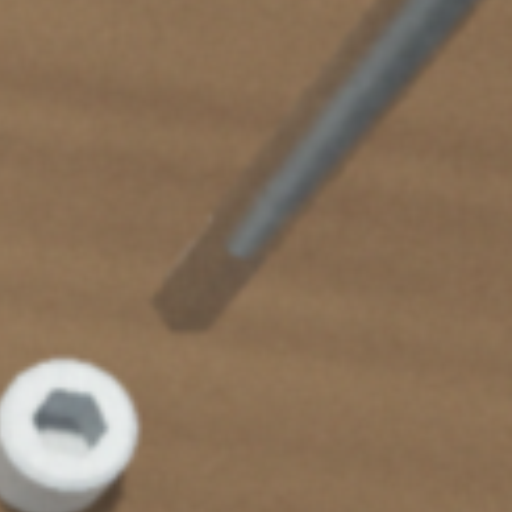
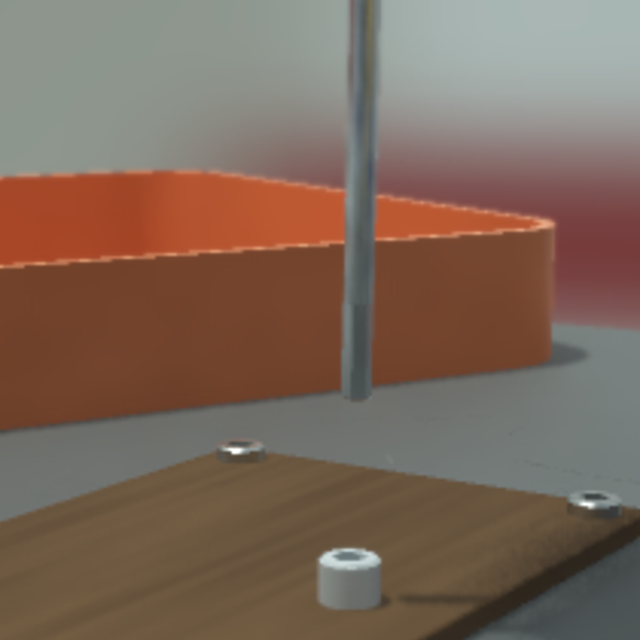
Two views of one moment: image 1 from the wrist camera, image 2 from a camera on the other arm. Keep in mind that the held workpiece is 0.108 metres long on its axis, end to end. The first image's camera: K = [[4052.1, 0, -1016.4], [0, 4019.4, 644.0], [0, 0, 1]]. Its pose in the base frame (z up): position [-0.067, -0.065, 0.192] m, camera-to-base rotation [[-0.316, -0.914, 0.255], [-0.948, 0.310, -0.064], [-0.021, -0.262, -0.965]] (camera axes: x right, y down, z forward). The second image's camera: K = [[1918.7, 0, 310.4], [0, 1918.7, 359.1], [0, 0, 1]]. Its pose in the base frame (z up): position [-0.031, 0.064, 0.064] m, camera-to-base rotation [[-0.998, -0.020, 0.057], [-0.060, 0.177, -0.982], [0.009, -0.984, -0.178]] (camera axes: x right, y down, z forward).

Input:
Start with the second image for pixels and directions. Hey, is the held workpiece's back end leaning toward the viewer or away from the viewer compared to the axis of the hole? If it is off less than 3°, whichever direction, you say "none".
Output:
none
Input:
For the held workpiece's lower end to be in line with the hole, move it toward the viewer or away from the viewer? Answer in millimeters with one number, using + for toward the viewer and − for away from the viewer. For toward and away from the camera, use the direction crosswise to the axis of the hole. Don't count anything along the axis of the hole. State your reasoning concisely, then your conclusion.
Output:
The second image: bottom at (356, 397), hole at (349, 556)
The first image: bottom at (185, 303), hole at (69, 422)
Let g be the gap along the axis, d the offset away from the second image's camera, and s the offset to the right in the second image
s ≈ 0.4 mm
In the second image it looks 16.3 mm out along the axis: 0.96 g + 0.28 d = 16.3
In the first image it looks 7.0 mm out along the axis: 0.39 g + 0.79 d - 0.48 s = 7.0
Solving: g = 16.7 mm, d = 0.8 mm
So: 0.8
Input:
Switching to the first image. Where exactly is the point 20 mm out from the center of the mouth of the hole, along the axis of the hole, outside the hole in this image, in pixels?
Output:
(180, 276)
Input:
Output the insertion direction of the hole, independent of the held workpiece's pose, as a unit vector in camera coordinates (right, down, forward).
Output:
[0.02, 0.26, 0.96]
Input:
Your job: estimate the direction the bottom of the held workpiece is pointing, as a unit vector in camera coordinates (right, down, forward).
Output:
[0.02, 0.25, 0.97]
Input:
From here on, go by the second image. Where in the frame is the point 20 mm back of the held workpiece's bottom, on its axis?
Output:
(360, 204)
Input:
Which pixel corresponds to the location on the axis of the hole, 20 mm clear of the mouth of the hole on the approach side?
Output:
(352, 368)
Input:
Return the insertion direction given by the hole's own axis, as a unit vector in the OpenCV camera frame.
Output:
[-0.01, 0.98, 0.18]
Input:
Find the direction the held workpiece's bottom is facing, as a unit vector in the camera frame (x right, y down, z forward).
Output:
[-0.02, 0.98, 0.18]
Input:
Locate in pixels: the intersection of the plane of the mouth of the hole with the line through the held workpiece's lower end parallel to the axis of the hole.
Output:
(354, 554)
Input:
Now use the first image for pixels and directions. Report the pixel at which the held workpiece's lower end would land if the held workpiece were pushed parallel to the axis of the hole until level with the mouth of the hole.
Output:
(92, 423)
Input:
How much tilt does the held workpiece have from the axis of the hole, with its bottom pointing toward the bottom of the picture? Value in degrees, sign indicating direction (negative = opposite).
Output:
-1
